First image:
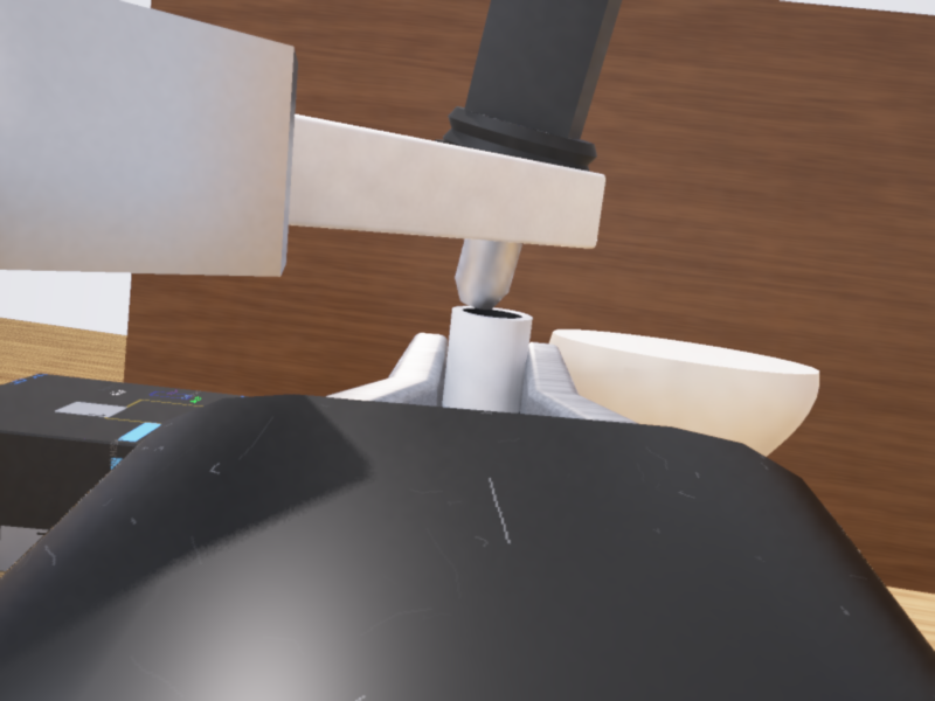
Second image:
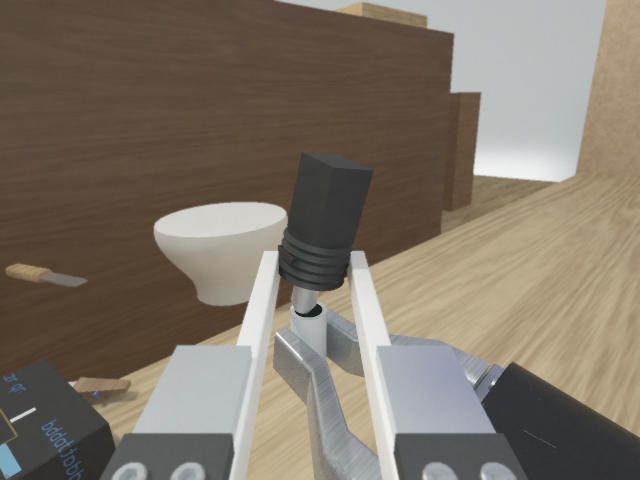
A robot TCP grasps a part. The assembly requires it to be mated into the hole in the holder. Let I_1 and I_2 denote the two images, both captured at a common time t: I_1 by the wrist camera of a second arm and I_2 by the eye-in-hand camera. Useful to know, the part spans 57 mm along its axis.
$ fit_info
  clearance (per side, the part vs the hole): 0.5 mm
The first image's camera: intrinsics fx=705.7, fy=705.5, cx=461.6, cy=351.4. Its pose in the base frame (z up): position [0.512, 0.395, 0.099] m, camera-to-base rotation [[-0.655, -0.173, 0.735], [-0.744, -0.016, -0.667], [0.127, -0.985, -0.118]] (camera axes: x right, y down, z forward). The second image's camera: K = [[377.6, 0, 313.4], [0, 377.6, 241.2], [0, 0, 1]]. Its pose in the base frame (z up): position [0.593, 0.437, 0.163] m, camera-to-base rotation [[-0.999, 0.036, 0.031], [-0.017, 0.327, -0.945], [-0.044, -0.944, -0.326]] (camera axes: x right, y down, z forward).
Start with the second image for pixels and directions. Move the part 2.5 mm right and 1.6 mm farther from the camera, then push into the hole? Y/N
No. Swing the part's rear end 12° left, pivoting on its leading end. Then make that move, and push it straight in.
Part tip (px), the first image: [476, 303]
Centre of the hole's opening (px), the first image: [492, 313]
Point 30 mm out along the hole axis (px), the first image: [513, 135]
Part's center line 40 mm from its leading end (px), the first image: [542, 65]
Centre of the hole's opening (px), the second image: [308, 309]
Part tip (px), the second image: [301, 309]
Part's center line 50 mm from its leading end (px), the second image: [332, 180]
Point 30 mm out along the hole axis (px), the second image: [308, 236]
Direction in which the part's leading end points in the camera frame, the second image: [-0.21, 0.90, 0.38]
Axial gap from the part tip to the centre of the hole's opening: 1.3 mm
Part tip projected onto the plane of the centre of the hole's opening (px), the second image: [301, 312]
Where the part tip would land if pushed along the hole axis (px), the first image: [475, 310]
